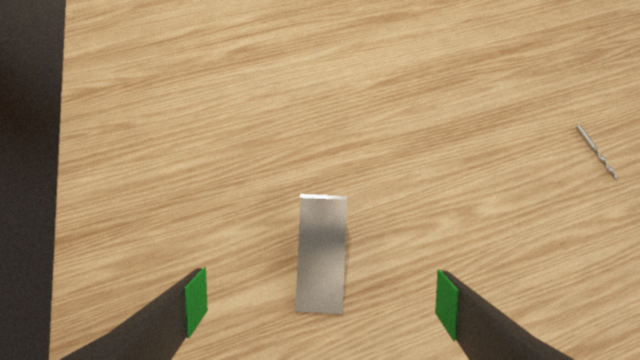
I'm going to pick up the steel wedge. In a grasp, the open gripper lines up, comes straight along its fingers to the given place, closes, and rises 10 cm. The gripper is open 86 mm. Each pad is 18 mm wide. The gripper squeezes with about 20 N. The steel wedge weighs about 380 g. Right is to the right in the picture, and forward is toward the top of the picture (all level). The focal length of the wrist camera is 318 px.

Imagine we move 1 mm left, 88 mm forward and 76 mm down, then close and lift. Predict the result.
The fingers miss it, and close on air.

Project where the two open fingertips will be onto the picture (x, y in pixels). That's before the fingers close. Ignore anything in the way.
(259, 178) and (379, 179)
